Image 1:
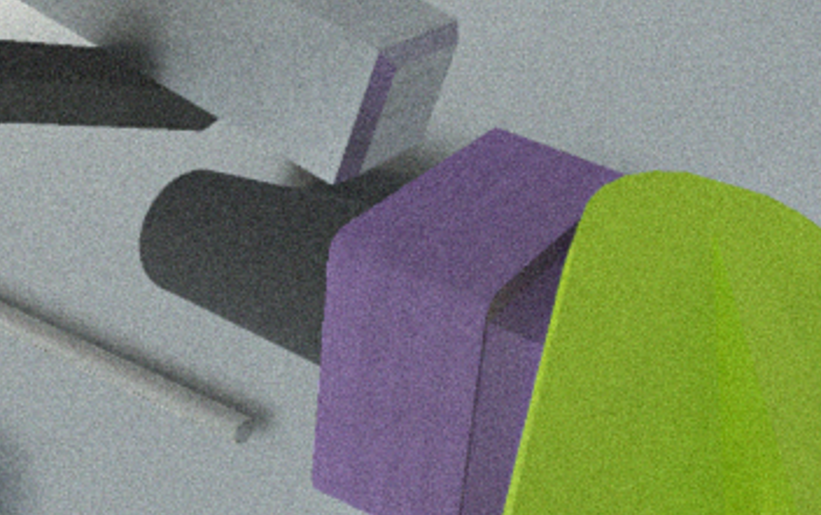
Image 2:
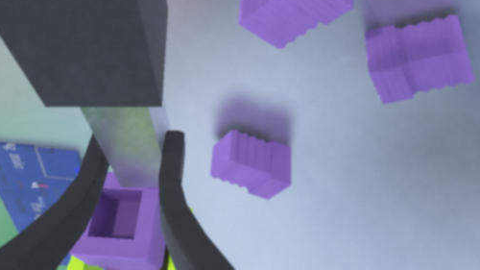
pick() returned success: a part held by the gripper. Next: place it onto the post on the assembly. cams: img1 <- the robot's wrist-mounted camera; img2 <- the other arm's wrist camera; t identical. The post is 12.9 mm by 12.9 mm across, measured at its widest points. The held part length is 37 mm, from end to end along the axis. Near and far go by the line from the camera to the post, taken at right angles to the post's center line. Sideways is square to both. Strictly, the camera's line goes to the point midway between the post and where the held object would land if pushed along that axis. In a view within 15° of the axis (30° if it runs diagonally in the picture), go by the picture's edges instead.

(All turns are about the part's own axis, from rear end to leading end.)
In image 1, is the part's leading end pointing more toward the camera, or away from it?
Away
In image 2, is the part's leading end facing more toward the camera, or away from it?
Toward
